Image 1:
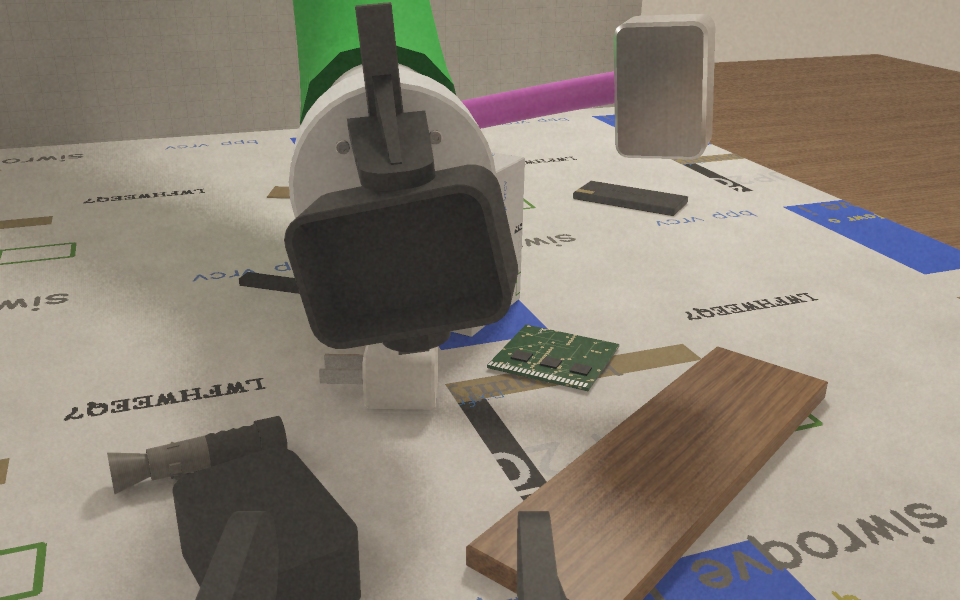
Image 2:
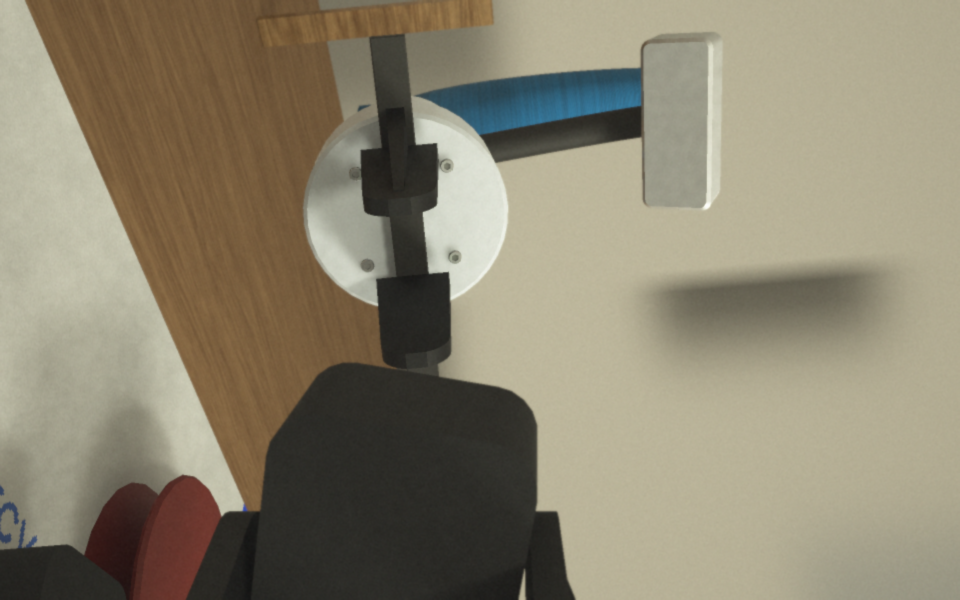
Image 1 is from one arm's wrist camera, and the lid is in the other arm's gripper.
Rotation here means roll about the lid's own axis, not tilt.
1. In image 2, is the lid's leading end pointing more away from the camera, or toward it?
away
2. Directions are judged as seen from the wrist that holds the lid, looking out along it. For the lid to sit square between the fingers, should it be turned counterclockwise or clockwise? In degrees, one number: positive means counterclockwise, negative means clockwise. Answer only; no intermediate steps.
9
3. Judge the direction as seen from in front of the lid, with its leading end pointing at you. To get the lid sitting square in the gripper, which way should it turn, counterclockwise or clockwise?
clockwise
